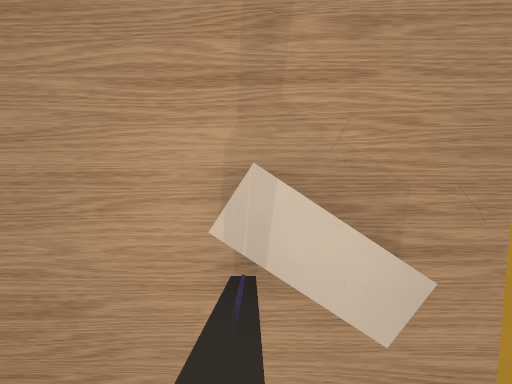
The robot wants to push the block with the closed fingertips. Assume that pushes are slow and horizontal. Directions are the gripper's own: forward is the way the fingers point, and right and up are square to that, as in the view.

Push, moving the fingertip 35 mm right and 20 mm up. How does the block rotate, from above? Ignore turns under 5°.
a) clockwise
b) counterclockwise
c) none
c

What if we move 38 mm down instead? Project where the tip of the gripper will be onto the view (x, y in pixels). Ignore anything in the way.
(244, 346)

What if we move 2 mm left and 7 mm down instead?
(240, 296)

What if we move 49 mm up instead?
(242, 202)
